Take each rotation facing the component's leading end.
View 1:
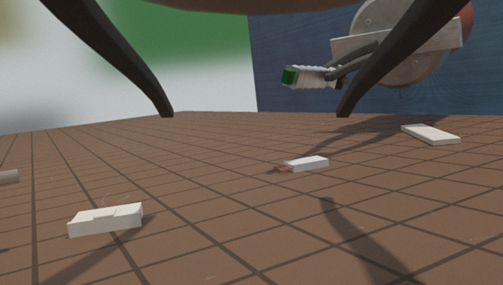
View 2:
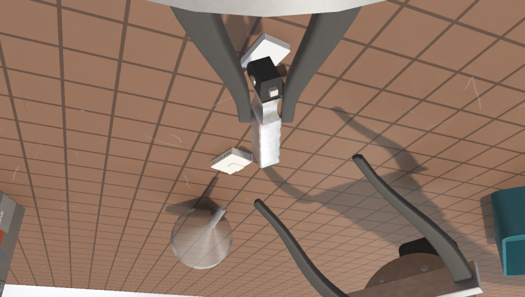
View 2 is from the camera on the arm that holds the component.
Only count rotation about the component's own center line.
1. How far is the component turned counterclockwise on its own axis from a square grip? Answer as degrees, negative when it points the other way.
-22
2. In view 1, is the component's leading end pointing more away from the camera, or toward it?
Toward
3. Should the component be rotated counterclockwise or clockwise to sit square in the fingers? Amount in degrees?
Counterclockwise, 22 deg
